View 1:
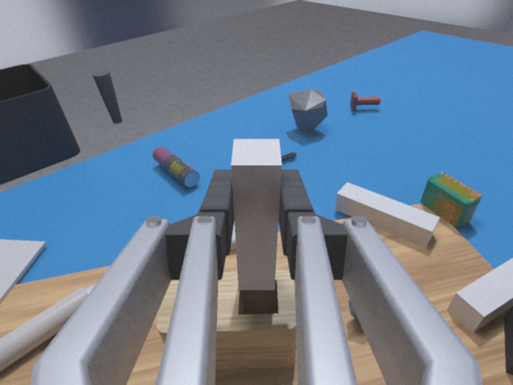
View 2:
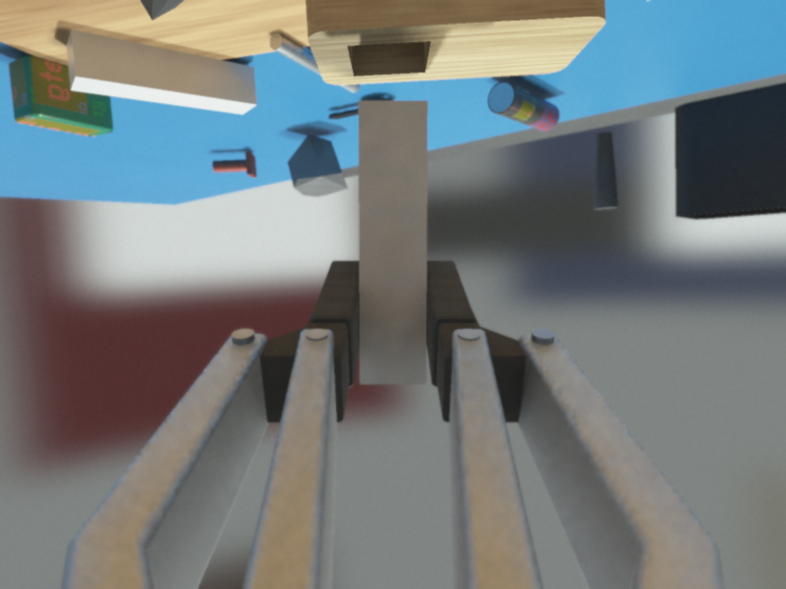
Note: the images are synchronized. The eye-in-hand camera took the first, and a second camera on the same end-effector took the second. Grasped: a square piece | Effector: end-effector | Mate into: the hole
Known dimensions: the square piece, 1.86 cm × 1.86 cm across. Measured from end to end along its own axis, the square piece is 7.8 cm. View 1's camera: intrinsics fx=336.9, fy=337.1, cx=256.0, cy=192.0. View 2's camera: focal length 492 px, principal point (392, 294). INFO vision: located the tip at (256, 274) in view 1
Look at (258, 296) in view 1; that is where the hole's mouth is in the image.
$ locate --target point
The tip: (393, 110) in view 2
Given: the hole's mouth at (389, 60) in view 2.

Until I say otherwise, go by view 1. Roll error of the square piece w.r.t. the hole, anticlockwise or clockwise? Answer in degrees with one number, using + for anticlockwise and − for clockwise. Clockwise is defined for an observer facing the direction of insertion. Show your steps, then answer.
Across its tip, its midline runs from (239, 274) to (273, 274)
Matched to the hole, that would run from (239, 274) to (273, 274)
So it's rolled about 0°
Answer: 0

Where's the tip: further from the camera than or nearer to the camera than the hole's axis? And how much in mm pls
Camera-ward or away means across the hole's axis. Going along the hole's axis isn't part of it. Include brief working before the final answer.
View 1: tip at (256, 274), hole at (258, 296)
View 2: tip at (393, 110), hole at (389, 60)
Let g be the gap along the axis, d the offset away from view 1's camera, and s the offset to the right in view 1
s ≈ 0.0 mm
In view 1 it looks 11.1 mm out along the axis: 0.55 g + 0.83 d = 11.1
In view 2 it looks 13.1 mm out along the axis: 0.93 g + 0.36 d + 0.02 s = 13.1
Solving: g = 12.0 mm, d = 5.4 mm
Answer: further, 5.4 mm

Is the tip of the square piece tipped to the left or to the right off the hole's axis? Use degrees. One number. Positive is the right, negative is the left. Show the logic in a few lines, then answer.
Tip at (256, 274)
50 mm back along its center line: (256, 204)
If it were straight, that would be at (250, 205)
The difference has a component of 6.0 px to the right
At about 2.27 px/mm, that's 6.0 / 2.27 = 2.6 mm
Its rear end leans asin(2.6 / 50) = 3° that way, so its tip points to the left
Answer: -3
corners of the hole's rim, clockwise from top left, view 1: (239, 280), (276, 279), (278, 313), (238, 314)
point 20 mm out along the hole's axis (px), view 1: (256, 273)
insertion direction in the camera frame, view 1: [0.05, 0.77, 0.63]
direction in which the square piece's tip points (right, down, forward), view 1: [0.00, 0.77, 0.63]
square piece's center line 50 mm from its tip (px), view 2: (393, 284)
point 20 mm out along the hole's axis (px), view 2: (393, 134)
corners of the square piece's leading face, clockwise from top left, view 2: (358, 100), (427, 100), (423, 119), (362, 119)
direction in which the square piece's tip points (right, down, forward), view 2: [0.00, -1.00, -0.08]
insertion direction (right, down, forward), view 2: [-0.05, -1.00, -0.08]
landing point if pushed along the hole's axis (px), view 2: (390, 67)
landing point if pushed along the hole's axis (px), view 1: (257, 288)
